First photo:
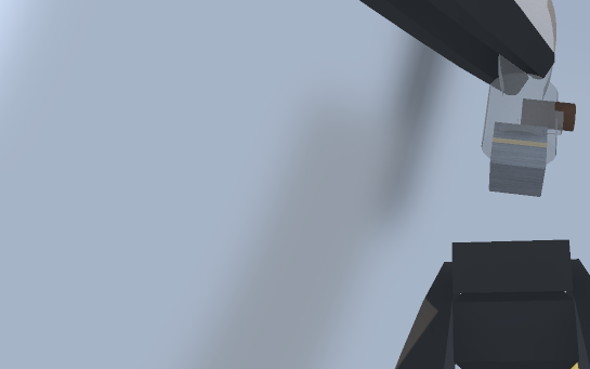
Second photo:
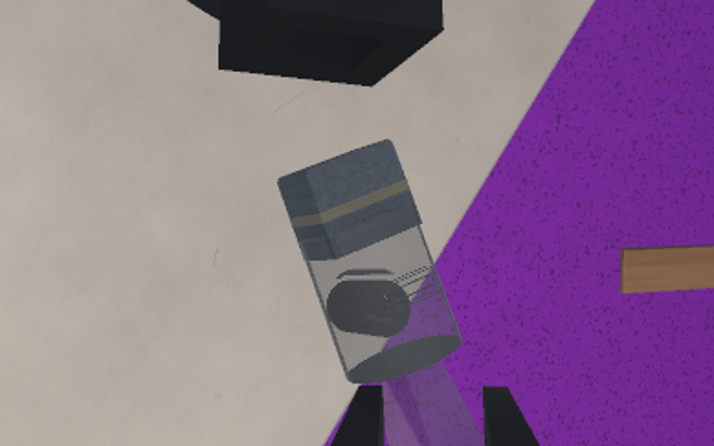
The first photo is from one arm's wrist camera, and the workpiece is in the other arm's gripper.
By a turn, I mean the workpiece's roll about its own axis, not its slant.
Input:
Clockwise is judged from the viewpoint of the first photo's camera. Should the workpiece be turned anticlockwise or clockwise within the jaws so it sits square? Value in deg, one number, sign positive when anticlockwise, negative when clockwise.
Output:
-26
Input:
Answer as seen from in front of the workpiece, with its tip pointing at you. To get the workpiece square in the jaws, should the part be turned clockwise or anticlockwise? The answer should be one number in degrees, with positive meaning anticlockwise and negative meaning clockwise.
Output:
-26
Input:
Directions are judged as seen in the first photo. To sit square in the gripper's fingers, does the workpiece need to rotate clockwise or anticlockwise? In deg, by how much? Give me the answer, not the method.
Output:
clockwise, 26°
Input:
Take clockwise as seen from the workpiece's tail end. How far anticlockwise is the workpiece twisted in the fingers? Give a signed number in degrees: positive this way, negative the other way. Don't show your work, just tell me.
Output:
-26
